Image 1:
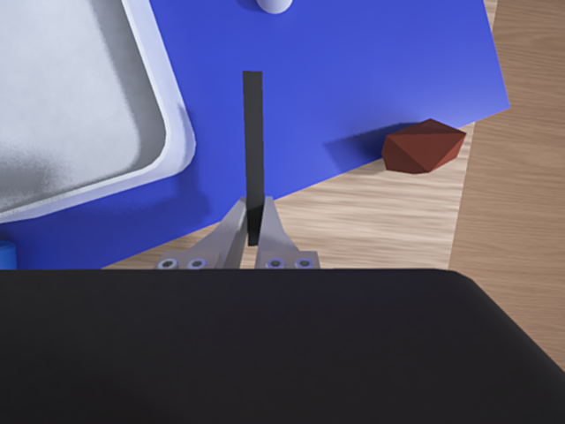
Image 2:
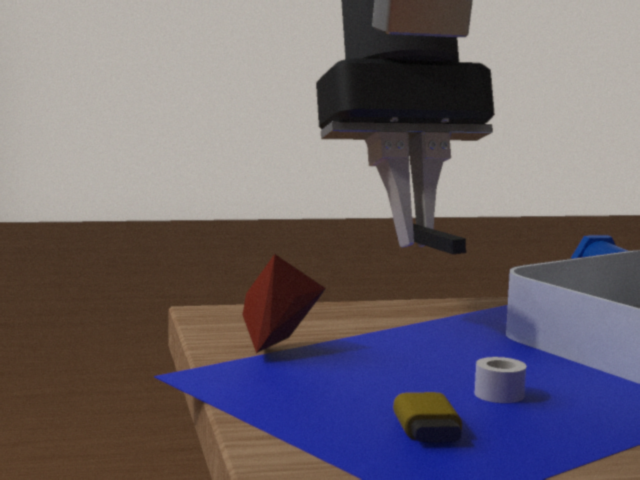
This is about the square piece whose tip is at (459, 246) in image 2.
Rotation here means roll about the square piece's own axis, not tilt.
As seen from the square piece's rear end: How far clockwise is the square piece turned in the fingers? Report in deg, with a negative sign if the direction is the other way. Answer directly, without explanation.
4

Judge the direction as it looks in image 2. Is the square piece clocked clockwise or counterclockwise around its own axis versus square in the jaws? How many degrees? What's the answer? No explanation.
Counterclockwise, 4°
